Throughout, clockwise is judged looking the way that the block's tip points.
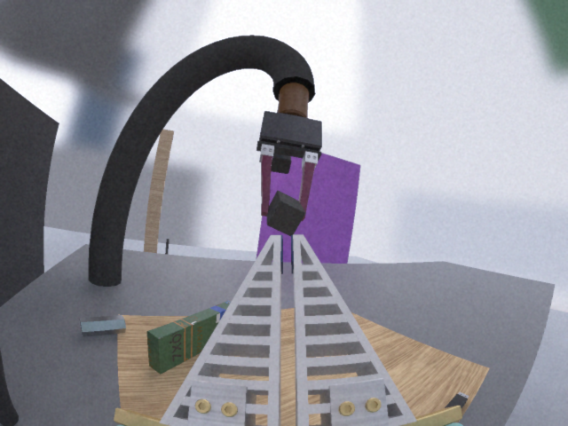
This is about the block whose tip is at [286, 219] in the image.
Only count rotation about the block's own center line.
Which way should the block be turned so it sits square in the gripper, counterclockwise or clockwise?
clockwise
